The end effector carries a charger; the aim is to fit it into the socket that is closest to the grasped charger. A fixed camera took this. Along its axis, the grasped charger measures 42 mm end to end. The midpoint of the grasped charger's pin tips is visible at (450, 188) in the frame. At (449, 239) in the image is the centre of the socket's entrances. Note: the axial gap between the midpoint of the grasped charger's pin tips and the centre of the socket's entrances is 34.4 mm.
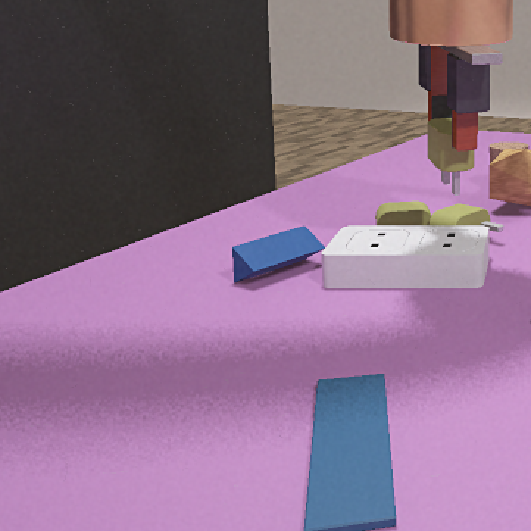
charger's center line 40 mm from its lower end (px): (450, 128)
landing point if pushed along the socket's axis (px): (451, 240)

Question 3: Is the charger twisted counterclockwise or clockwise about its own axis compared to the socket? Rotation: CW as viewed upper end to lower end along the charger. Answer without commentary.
counterclockwise

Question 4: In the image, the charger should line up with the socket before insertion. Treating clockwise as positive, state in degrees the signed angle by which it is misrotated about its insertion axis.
-24°

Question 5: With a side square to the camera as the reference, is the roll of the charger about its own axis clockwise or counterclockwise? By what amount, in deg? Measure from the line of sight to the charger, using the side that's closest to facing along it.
counterclockwise, 17°

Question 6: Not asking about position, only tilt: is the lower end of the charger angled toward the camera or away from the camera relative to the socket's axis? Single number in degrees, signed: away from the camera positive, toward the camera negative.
+5

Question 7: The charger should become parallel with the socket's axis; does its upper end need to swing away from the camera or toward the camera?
away

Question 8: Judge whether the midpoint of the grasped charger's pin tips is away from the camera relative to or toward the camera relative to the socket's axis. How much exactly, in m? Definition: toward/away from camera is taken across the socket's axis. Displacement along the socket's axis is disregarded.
Unclear from this view: probably between 0.0130 m toward and 0.0000 m. I'd look again from closer, or from another side.
